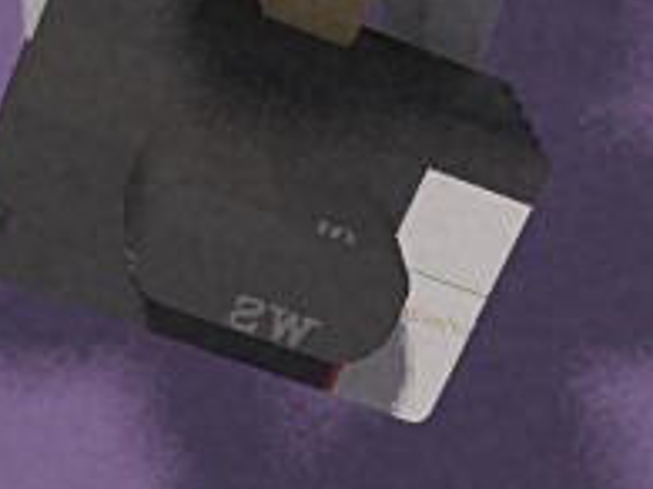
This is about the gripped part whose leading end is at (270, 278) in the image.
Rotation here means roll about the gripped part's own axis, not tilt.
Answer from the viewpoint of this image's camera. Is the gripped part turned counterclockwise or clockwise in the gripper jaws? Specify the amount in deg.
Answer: clockwise, 17 deg
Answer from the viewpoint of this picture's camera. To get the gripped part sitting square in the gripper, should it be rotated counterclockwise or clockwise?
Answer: counterclockwise
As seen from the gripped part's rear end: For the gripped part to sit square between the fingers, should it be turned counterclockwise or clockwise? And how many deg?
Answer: clockwise, 17 deg
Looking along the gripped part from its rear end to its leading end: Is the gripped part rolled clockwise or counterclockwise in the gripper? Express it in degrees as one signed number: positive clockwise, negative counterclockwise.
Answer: -17
